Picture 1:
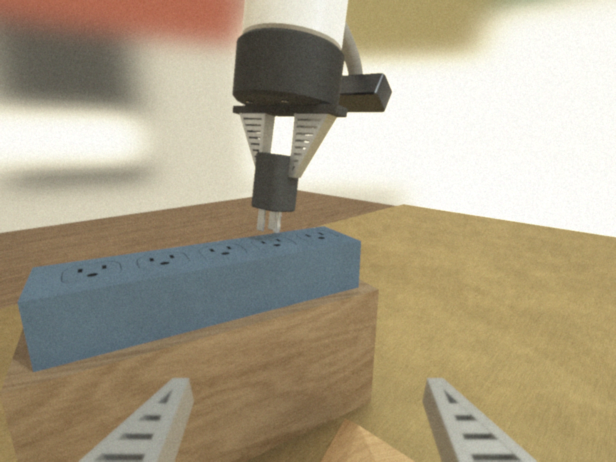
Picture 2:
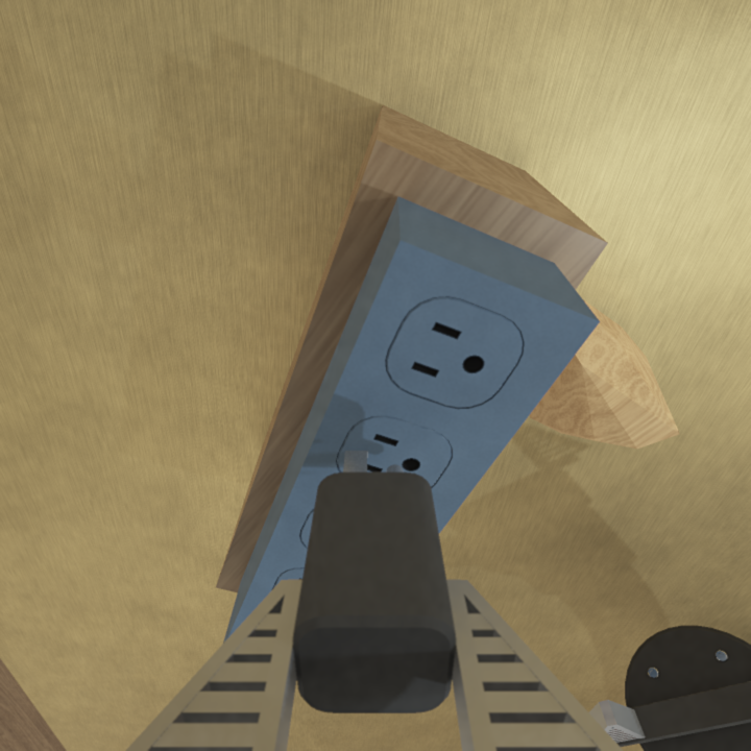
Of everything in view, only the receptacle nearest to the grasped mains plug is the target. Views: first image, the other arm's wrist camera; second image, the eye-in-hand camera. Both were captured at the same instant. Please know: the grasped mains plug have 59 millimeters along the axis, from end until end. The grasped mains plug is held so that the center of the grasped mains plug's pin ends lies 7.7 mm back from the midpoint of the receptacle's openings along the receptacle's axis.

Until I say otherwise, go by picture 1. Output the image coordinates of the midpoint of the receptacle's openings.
(273, 243)
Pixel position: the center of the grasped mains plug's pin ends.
(270, 231)
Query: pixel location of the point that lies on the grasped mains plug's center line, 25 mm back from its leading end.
(274, 199)
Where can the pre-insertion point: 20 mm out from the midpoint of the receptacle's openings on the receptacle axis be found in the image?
(273, 217)
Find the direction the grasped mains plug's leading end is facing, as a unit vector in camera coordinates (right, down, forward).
[-0.12, 0.98, 0.17]
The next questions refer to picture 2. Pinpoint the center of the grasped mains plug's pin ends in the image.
(374, 470)
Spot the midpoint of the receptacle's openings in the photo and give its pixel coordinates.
(393, 459)
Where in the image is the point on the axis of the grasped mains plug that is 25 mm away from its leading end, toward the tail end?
(374, 533)
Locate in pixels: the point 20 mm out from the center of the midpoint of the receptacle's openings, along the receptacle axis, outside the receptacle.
(393, 511)
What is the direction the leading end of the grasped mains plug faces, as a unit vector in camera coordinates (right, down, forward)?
[0.00, -0.44, 0.90]
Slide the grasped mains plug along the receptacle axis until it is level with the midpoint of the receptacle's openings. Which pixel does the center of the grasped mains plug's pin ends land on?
(375, 451)
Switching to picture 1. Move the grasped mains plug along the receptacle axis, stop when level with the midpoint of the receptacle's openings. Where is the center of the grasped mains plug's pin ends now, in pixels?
(270, 240)
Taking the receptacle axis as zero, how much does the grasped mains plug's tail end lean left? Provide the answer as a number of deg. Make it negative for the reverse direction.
-7
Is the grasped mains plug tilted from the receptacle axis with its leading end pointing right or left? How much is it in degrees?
left, 7 degrees
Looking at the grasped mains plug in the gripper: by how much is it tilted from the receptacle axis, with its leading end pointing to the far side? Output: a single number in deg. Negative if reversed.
-5
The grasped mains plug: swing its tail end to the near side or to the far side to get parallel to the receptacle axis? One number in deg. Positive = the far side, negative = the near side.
-5
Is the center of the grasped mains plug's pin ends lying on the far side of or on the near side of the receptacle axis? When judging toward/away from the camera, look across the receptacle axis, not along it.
far side
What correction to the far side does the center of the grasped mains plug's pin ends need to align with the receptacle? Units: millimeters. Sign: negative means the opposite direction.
-6
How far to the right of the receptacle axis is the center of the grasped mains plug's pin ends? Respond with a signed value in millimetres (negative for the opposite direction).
-2
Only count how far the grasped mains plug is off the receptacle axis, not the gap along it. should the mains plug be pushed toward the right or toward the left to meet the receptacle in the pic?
toward the right
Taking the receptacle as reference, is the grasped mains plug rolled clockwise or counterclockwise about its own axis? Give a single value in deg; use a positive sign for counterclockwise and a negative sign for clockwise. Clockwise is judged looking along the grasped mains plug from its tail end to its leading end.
22
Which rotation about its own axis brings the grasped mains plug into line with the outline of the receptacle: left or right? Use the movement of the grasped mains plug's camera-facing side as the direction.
left
